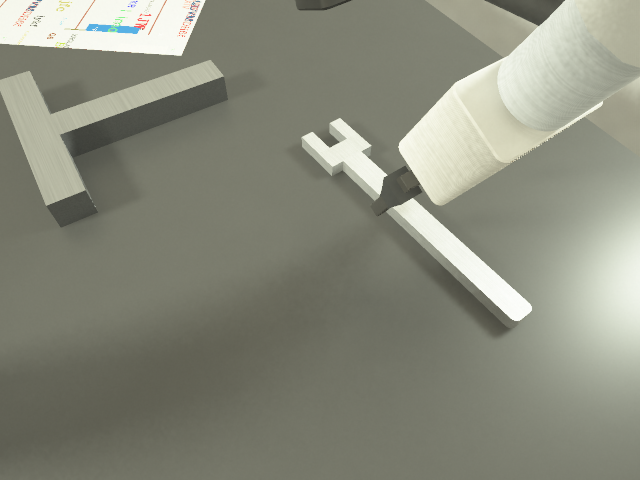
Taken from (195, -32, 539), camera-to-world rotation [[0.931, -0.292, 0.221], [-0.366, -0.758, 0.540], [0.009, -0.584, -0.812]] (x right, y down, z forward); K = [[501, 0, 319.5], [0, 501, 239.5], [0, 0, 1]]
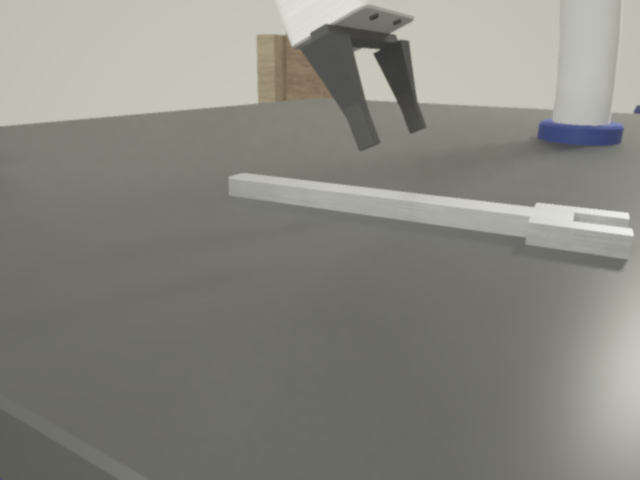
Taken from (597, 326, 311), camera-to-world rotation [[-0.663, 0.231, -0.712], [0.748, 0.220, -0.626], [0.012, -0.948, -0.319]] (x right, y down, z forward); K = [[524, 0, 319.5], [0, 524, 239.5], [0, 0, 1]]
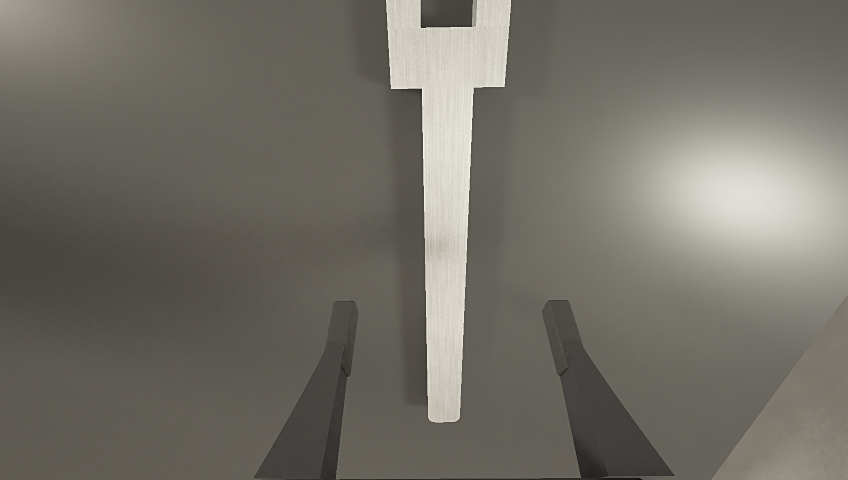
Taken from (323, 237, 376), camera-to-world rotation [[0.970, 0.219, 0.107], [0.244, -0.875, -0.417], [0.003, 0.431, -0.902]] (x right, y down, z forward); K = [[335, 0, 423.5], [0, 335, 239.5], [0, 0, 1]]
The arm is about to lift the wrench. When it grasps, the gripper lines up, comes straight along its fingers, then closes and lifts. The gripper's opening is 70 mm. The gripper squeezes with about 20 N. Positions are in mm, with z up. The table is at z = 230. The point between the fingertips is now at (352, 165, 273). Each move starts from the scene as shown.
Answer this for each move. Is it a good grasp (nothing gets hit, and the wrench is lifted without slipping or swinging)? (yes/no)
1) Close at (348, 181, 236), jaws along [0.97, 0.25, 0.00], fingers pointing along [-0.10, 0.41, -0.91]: yes
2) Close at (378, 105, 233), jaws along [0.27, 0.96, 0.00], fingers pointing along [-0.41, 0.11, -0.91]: no
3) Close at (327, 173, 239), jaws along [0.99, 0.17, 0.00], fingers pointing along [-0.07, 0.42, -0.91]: yes
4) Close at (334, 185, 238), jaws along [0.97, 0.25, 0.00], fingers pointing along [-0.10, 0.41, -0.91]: yes
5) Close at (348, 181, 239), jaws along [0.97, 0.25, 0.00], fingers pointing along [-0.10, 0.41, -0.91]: yes
